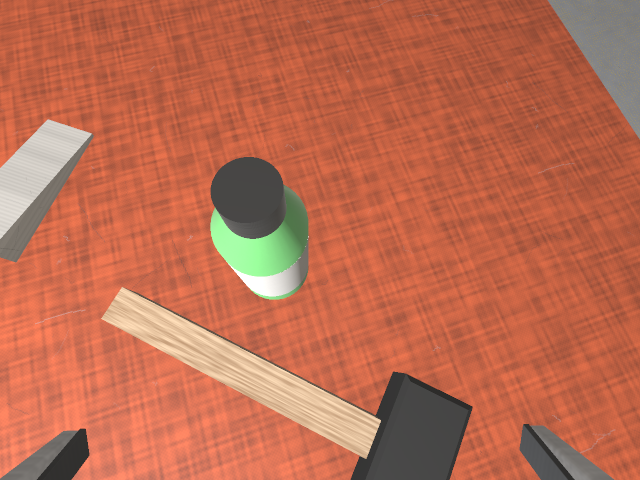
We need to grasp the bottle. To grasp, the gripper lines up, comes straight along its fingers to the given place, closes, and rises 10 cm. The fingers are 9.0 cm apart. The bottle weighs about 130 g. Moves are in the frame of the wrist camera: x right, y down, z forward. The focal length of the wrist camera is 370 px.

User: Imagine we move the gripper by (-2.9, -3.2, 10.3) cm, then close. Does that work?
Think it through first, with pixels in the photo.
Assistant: Open fingertips: (162, 260) and (347, 260)
Their height above the table: 8.2 cm
Way in: clear.
The fingers overlap it by 1.3 cm from their tips.
They meet a corner or a slope.
That's too steep for friction to hold.
Answer: No
